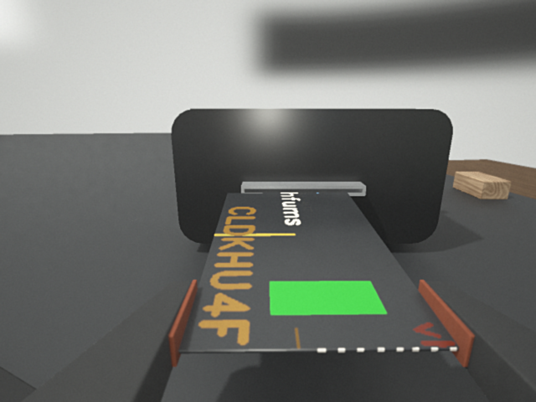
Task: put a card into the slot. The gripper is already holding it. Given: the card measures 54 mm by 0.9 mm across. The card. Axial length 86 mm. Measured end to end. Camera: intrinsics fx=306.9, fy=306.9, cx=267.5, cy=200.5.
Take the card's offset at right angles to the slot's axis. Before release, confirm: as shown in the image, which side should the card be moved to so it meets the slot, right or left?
Right
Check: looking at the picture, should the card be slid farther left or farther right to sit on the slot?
Farther right
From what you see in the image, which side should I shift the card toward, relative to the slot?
The right
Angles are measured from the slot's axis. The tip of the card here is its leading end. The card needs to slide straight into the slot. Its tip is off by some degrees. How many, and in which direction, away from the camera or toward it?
5 degrees, toward the camera.
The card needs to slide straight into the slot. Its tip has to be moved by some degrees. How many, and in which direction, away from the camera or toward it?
5 degrees, away from the camera.
